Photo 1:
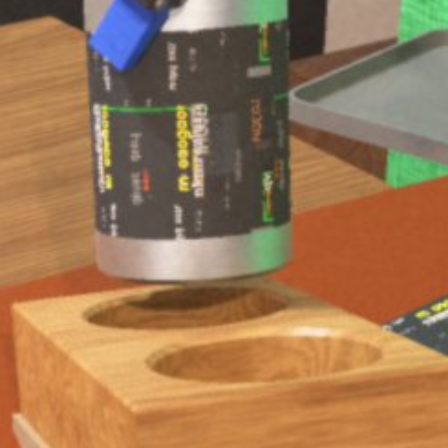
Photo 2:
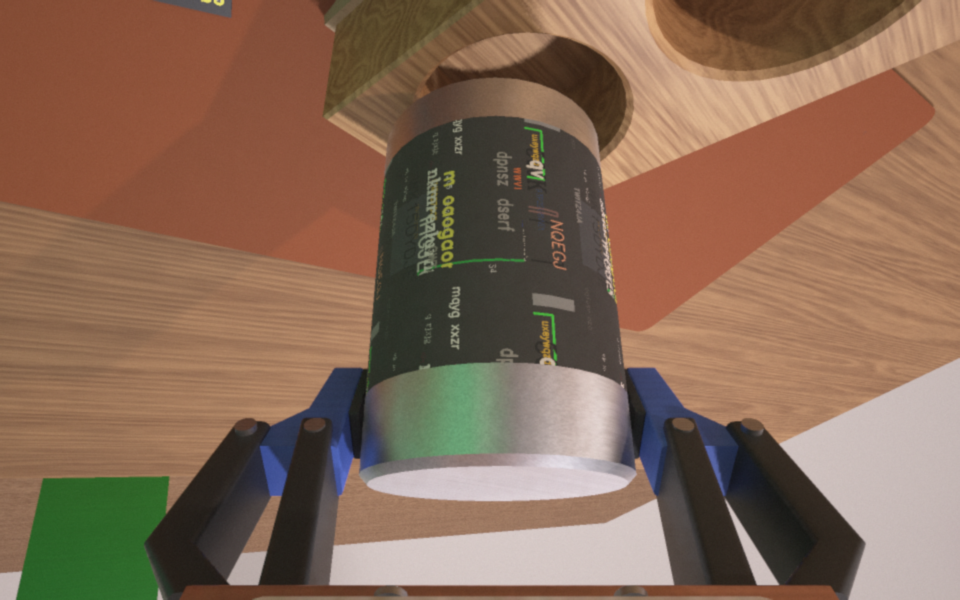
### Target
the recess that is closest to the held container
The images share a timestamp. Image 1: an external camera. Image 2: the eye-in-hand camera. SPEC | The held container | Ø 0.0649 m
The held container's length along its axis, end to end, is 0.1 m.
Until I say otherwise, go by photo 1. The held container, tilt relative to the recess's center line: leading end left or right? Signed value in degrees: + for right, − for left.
-1
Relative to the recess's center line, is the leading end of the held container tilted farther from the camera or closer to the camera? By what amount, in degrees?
1° farther
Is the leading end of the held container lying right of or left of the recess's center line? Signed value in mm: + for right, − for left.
3.7
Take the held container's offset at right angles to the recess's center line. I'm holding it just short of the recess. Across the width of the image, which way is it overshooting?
To the right.
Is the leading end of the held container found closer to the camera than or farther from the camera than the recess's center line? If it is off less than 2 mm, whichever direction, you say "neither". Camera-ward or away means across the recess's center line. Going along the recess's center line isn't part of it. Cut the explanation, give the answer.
farther
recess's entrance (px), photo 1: [185, 307]
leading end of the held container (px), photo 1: [194, 266]
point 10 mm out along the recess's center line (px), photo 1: [183, 277]
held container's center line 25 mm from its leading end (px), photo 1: [191, 192]
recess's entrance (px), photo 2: [520, 123]
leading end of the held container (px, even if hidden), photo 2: [491, 154]
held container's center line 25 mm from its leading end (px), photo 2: [492, 222]
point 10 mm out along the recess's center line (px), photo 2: [521, 148]
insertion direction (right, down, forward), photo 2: [0.01, -0.92, 0.39]
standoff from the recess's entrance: 12.2 mm
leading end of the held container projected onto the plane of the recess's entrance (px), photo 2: [492, 123]
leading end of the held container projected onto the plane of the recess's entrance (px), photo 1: [196, 301]
